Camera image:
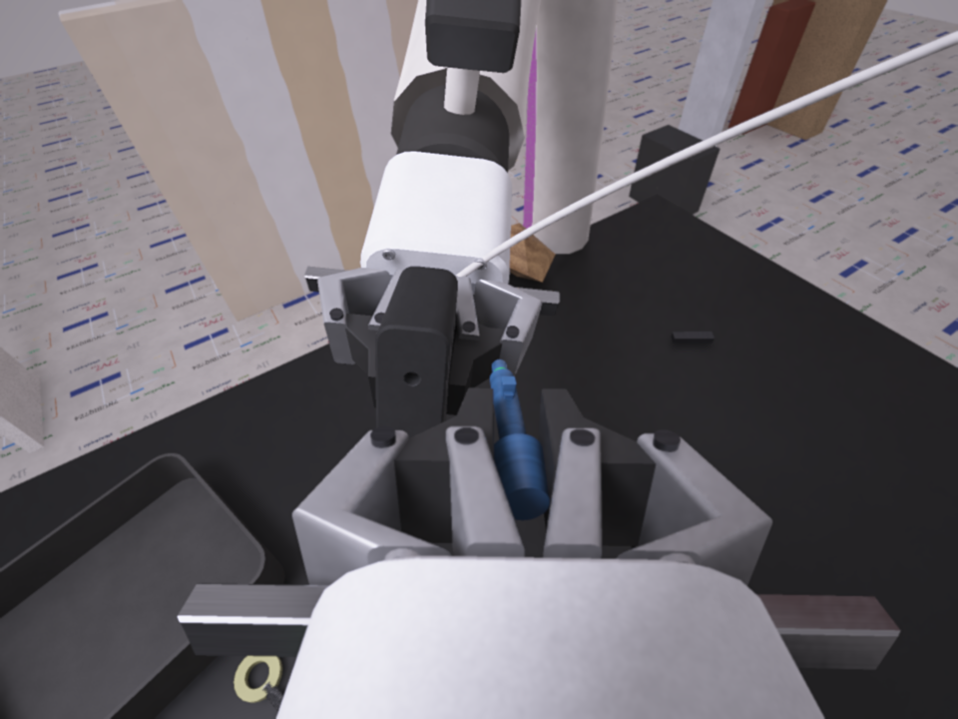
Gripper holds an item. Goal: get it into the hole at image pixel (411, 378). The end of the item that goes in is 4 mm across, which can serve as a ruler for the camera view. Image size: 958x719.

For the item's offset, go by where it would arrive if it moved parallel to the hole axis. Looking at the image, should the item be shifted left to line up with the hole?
Yes
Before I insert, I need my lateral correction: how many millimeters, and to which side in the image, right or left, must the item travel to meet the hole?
23 mm, left
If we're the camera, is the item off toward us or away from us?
toward us
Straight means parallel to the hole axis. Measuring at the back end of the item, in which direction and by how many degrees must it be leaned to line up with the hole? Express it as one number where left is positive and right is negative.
+5°
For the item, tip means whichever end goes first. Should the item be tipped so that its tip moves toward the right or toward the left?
Its tip should move toward the right.
